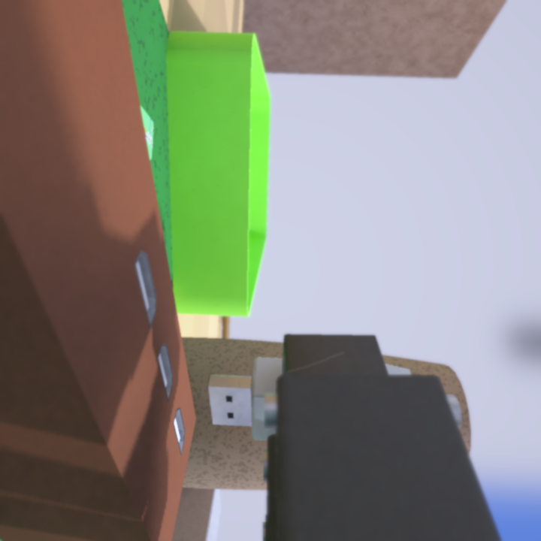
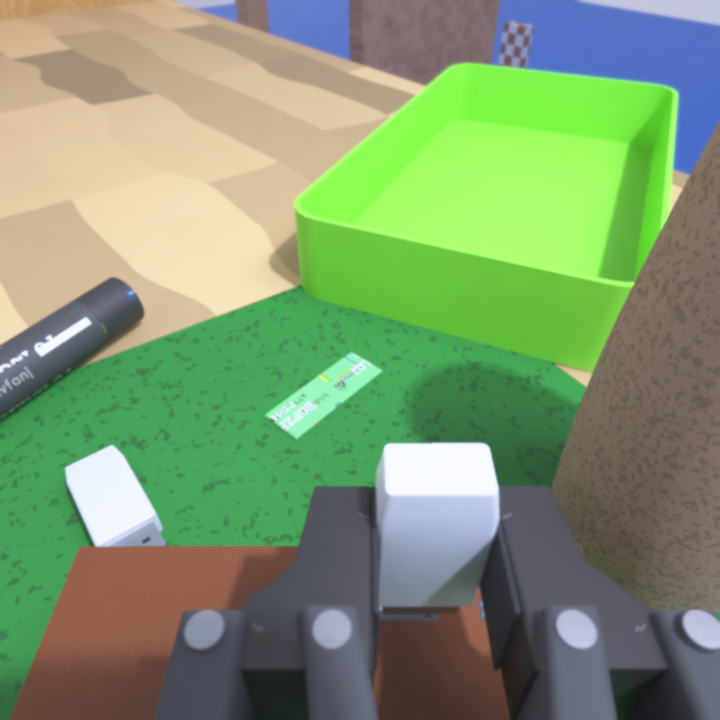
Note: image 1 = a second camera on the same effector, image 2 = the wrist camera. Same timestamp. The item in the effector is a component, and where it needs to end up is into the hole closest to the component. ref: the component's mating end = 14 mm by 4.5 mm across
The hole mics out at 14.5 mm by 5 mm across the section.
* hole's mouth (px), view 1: (166,370)
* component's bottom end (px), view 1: (211,397)
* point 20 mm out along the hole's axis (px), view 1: (258,374)
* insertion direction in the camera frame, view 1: [-1.00, -0.04, 0.02]
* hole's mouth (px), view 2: (398,605)
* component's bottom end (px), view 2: (419,602)
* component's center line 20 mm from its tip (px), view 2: (427,547)
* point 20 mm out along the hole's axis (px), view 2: (403,556)
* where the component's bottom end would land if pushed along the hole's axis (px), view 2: (415,625)
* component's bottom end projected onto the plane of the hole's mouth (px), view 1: (163,394)
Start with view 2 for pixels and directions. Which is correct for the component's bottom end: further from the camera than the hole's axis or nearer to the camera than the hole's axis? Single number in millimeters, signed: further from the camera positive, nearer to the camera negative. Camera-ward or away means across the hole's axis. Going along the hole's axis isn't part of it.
-3.5
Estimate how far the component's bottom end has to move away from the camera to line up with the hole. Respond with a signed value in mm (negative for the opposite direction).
3.5
